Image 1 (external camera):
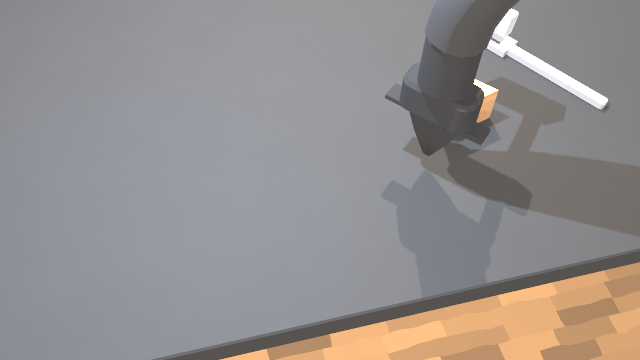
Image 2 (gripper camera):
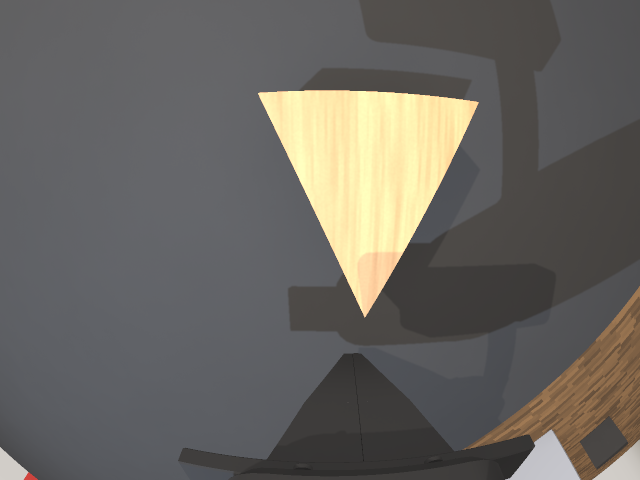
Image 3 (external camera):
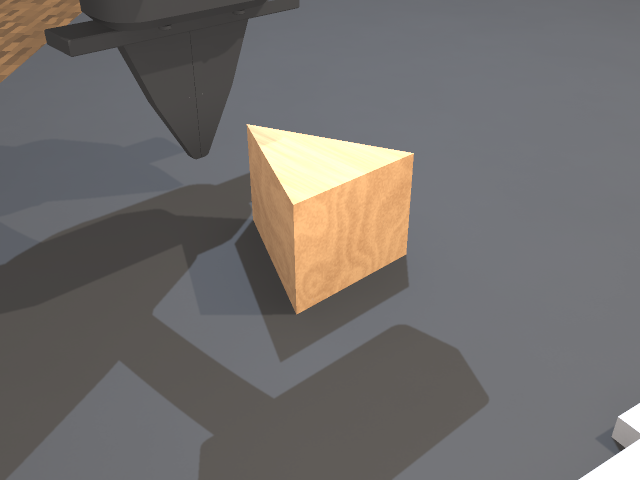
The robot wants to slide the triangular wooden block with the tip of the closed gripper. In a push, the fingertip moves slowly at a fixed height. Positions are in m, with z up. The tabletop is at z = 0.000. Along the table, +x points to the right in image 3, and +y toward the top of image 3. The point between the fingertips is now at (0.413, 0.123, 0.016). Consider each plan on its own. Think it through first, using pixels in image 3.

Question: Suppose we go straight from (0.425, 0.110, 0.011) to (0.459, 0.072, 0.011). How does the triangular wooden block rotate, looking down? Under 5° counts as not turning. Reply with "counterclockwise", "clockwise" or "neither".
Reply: Center of mass: (317, 210)
Path: (222, 179) to (295, 222)
The line of the push goes through the center of mass.
That leaves almost no lever to turn it.
Answer: neither

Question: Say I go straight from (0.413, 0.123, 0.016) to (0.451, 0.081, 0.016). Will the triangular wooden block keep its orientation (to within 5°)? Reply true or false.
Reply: Center of mass: (317, 210)
Path: (198, 156) to (276, 201)
The line of the push goes through the center of mass.
That leaves almost no lever to turn it.
Answer: true

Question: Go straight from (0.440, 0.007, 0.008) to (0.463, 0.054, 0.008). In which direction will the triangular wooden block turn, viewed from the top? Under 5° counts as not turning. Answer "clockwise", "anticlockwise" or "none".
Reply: Center of mass: (317, 210)
Path: (229, 338) to (305, 255)
The line of the push goes through the center of mass.
The fingertip meets that side 46° from head-on, so it slides along it, and the force ends up right of the center of mass.
That turns it counterclockwise.
Answer: anticlockwise

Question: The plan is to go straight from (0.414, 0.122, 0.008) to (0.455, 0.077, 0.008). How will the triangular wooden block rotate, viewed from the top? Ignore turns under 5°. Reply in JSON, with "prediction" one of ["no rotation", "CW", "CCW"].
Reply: Center of mass: (317, 210)
Path: (202, 172) to (286, 223)
The line of the push goes through the center of mass.
That leaves almost no lever to turn it.
Answer: {"prediction": "no rotation"}

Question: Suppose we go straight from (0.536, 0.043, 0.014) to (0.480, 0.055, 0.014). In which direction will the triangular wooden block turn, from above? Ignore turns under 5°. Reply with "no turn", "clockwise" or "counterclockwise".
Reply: Center of mass: (317, 210)
Path: (510, 256) to (350, 240)
Looking along the push, its line passes 0.005 m left of the center of mass.
The fingertip meets that side 37° from head-on, so it slides along it, and the force ends up near the center of mass.
Answer: no turn
